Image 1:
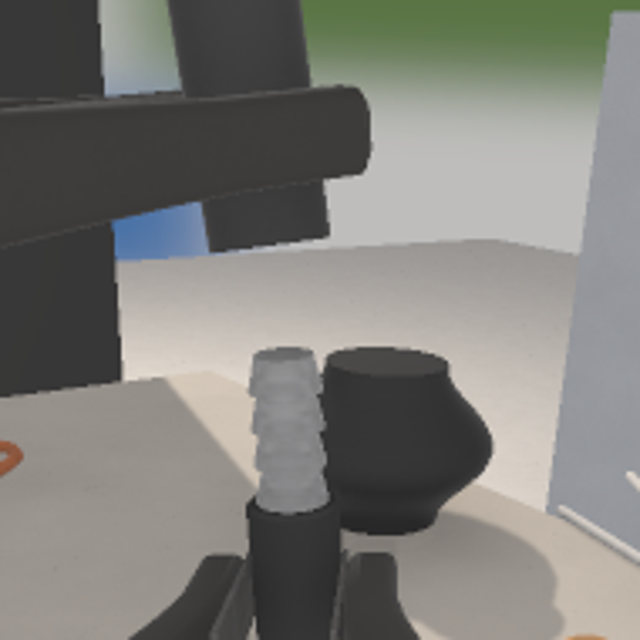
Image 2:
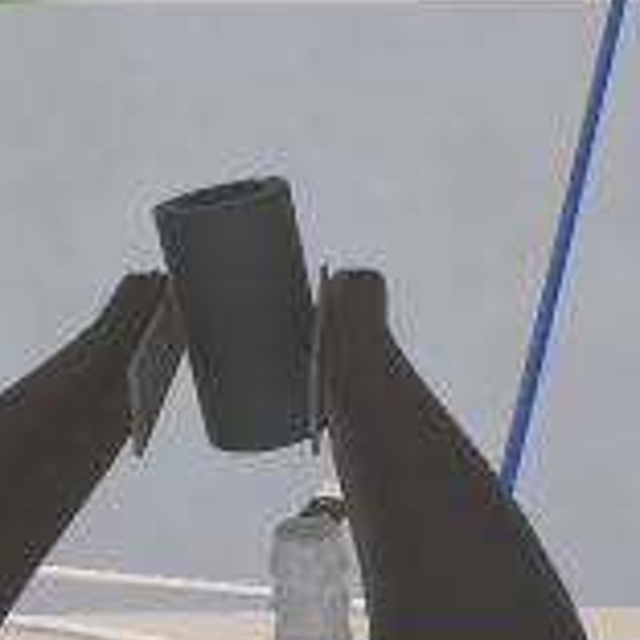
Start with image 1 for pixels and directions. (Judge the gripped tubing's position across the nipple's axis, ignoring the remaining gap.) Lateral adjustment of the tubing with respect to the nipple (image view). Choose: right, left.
Right
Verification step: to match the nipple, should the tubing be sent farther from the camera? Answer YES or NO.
NO
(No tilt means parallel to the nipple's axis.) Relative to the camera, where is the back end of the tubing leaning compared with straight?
Away from the camera
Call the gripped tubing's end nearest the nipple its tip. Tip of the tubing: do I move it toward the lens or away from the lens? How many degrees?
Away from the lens, 7.3°
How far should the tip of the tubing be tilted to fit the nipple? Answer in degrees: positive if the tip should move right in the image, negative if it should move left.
-4.9°
